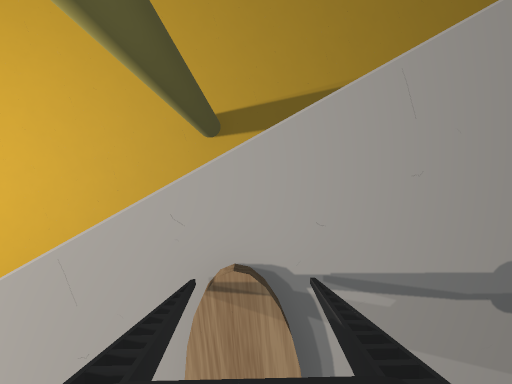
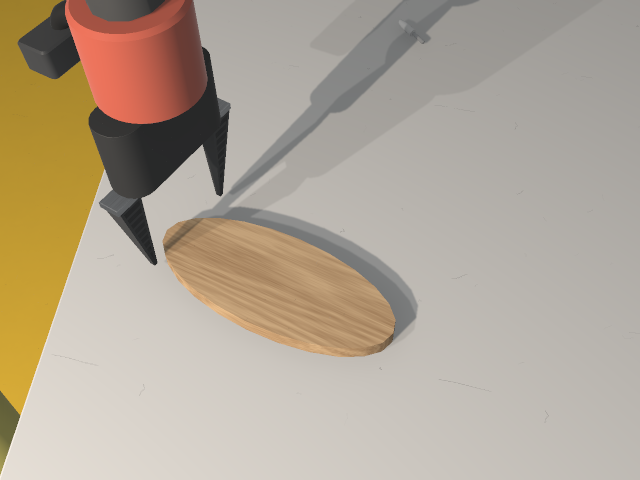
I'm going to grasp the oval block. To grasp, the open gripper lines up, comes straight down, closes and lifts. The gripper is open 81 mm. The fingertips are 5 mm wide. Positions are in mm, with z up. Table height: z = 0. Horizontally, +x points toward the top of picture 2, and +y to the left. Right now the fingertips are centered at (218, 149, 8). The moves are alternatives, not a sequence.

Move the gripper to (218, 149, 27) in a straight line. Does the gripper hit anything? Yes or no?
No

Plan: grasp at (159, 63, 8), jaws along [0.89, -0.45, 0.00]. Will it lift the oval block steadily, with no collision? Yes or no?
No

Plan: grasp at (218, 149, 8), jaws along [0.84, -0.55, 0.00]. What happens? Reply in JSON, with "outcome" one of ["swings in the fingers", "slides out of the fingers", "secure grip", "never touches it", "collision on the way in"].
{"outcome": "slides out of the fingers"}

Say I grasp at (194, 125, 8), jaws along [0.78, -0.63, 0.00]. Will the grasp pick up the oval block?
Yes.

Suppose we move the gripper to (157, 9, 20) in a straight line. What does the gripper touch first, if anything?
The oval block

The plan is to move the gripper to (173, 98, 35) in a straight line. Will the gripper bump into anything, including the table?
No.

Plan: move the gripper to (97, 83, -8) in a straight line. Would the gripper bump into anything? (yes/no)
yes

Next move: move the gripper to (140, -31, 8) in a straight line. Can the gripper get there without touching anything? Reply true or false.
false
